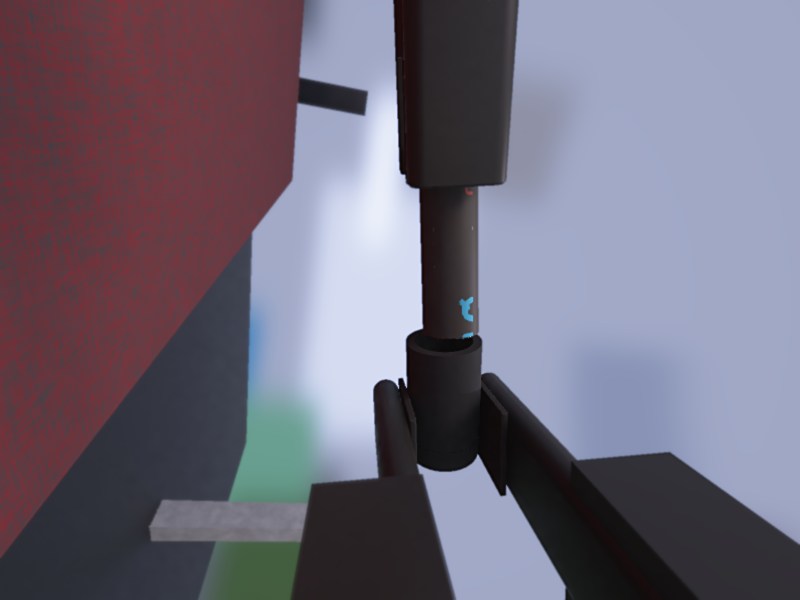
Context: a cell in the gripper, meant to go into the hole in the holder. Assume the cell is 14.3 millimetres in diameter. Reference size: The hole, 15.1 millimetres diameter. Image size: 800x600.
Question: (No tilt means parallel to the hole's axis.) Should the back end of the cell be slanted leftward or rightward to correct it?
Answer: It should be slanted rightward.

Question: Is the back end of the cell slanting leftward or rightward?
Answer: It slants leftward.

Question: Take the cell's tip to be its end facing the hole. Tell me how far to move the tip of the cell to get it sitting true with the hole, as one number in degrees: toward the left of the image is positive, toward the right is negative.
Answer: 2°

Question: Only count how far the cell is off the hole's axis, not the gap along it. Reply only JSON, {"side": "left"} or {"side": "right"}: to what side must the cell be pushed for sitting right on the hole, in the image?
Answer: {"side": "left"}

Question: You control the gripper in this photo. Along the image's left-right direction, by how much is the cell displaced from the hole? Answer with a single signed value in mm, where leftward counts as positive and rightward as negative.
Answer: -1.7 mm

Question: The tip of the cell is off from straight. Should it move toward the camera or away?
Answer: away

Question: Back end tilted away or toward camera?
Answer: away

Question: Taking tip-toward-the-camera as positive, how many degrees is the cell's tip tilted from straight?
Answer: 8 degrees
